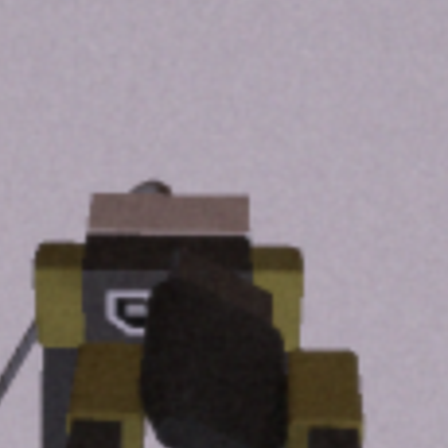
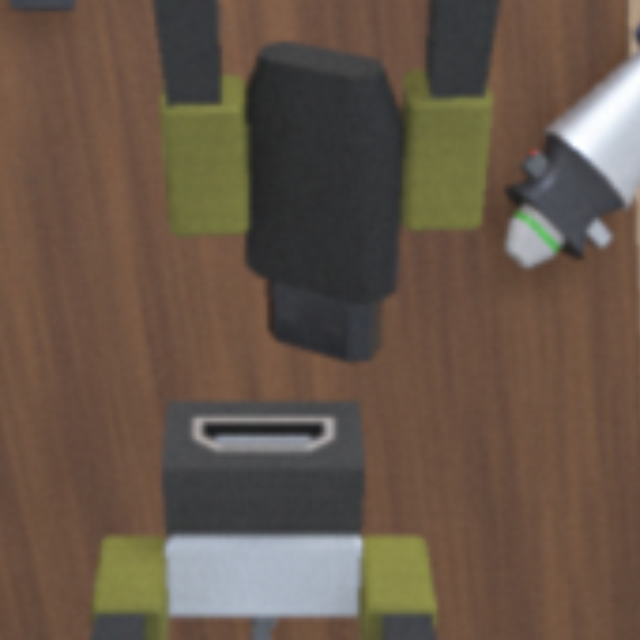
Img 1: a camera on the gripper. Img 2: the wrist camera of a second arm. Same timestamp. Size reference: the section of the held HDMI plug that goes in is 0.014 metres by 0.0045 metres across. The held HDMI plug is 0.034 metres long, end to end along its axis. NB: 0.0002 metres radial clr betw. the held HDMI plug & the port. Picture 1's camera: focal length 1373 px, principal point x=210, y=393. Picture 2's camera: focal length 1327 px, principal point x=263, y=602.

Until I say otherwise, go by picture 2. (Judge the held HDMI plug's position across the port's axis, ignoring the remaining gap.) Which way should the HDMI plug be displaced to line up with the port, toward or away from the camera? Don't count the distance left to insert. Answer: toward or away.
toward

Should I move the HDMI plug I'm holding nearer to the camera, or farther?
I should move it nearer.

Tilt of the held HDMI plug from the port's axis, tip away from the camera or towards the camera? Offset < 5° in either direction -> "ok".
ok

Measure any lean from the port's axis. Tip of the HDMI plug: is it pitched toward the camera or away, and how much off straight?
Away, 2.7°

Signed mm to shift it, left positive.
6.5 mm

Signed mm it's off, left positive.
-6.5 mm

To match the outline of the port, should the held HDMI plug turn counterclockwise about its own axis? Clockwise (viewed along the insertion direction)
yes

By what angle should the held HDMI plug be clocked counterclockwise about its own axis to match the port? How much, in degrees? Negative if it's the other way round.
30.3

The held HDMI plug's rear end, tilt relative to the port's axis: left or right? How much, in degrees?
left, 1.5°
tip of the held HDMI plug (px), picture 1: x=217, y=280
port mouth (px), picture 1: x=166, y=313
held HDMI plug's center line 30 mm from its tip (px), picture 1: x=212, y=426
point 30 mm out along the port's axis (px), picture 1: x=161, y=446
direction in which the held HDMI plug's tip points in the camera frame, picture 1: [0.02, -0.62, 0.78]
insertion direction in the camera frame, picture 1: [0.00, -0.59, 0.81]
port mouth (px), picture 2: x=263, y=433
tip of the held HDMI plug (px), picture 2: x=320, y=344
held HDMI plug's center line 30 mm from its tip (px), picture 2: x=320, y=97
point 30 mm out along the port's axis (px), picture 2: x=263, y=189
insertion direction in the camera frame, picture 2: [0.00, 0.75, 0.66]
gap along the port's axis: 6.4 mm
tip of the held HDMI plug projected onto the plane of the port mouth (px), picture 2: x=318, y=390
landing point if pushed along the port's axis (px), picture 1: x=217, y=255

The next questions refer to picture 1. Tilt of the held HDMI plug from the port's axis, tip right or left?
right
